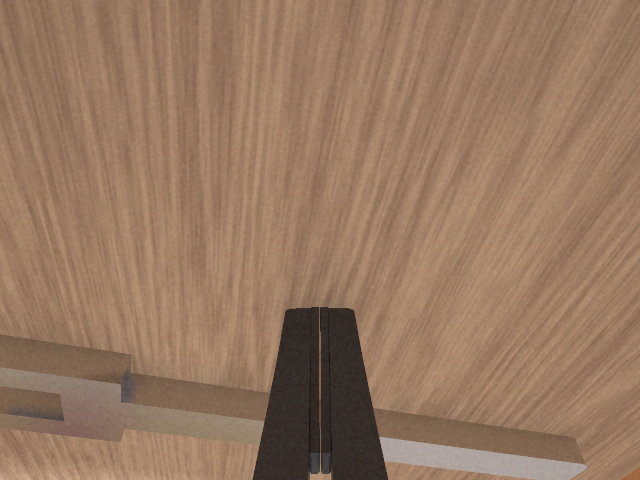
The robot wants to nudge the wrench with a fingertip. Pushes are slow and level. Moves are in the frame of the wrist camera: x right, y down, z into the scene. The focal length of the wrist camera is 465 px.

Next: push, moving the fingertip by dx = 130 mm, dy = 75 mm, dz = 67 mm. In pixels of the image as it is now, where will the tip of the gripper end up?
(628, 469)

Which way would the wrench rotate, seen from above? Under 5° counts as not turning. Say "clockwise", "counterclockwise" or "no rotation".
no rotation

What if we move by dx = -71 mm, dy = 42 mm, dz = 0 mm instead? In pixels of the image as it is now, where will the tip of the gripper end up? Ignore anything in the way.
(64, 471)
